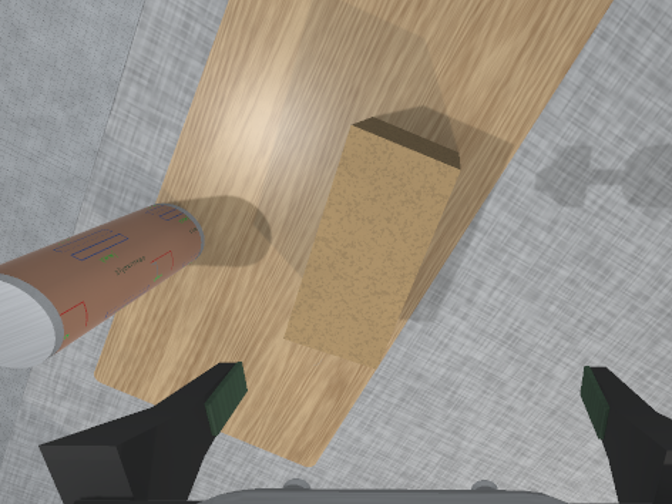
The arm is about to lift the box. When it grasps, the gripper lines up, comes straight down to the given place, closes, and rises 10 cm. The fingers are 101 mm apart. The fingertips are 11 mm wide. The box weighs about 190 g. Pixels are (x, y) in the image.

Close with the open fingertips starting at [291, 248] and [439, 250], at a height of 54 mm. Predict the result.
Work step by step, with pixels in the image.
Way in: clear.
The fingers overlap it by 16 mm from their tips.
Width at the pads: 77 mm
Once gripped, the pads press on it about 20° from head-on.
Weight: about 190 g
Center of mass: [374, 241], 2 mm horizontally from the middle of where it's gripped
The pads can hold that.
Answer: It's held firmly, and lifts cleanly.
